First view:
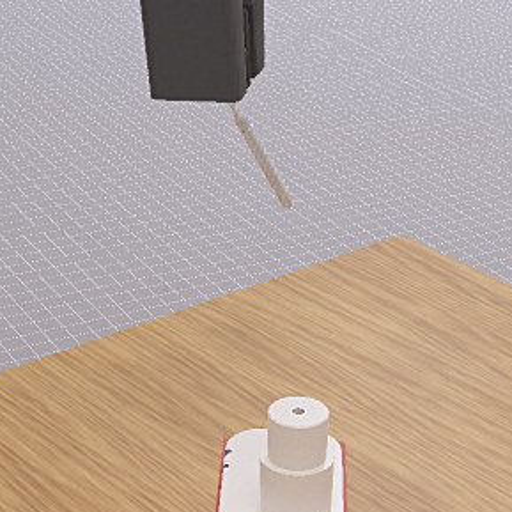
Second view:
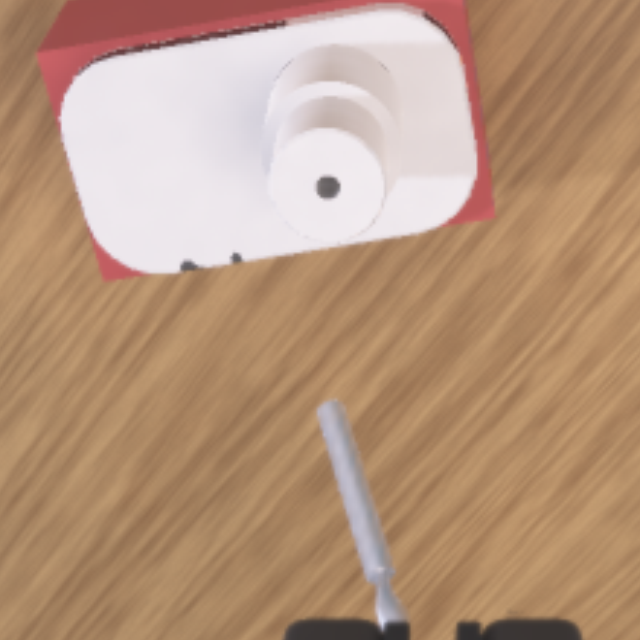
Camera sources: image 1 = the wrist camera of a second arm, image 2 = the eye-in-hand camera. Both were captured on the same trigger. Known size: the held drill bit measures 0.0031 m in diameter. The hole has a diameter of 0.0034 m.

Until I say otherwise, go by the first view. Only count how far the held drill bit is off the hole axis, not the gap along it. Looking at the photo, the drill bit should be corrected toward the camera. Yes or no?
No
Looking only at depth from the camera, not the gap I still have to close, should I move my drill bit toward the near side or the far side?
Toward the far side.
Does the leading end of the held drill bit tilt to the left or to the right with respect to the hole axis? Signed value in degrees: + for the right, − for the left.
27
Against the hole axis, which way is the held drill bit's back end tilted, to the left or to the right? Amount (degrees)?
27° left
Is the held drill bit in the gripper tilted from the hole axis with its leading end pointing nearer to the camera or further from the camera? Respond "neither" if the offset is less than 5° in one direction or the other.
further
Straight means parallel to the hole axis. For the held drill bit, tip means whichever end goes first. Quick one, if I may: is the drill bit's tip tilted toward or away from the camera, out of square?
Away
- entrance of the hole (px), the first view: [298, 411]
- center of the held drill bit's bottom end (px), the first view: [289, 205]
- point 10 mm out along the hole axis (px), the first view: [299, 377]
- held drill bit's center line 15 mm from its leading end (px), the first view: [260, 153]
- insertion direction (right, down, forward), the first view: [-0.04, 0.82, 0.58]
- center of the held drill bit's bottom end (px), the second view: [330, 407]
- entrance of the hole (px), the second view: [327, 187]
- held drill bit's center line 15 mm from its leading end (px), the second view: [364, 520]
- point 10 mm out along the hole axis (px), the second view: [324, 215]
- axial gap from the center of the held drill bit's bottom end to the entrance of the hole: 56 mm
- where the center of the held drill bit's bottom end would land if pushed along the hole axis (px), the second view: [347, 211]
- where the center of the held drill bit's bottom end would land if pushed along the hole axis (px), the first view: [283, 414]
